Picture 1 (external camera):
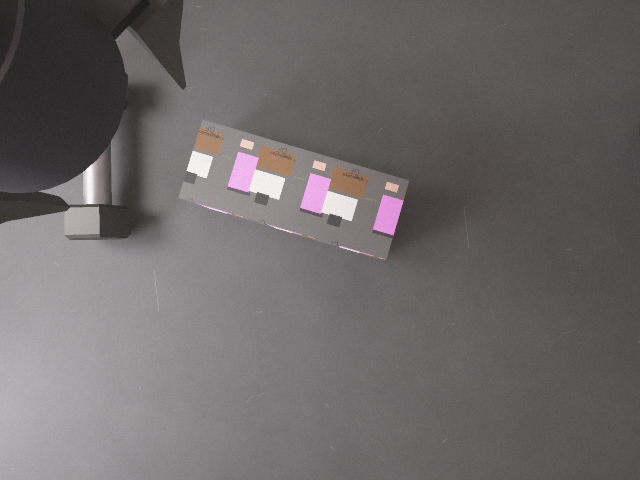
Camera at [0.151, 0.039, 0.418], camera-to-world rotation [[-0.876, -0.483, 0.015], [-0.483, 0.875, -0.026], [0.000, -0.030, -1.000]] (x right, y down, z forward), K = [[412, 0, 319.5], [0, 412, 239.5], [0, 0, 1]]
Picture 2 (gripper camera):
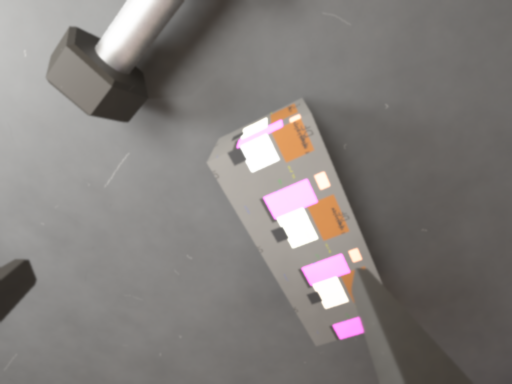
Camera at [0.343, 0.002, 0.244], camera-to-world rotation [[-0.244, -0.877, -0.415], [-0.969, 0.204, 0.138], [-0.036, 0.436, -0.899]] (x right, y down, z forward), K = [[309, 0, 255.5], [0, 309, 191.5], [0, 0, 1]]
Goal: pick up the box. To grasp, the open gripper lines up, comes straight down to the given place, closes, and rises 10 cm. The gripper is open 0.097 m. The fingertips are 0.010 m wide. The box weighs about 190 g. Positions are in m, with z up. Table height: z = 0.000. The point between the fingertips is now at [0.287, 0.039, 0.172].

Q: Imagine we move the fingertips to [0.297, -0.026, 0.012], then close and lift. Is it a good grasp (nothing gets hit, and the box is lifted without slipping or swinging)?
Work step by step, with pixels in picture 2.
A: Open fingertips: [254, 99] and [389, 101]
Their height above the table: 0.012 m
Way in: clear.
The fingers overlap it by 0.043 m from their tips.
They meet a corner or a slope.
That's too steep for friction to hold.
Answer: No
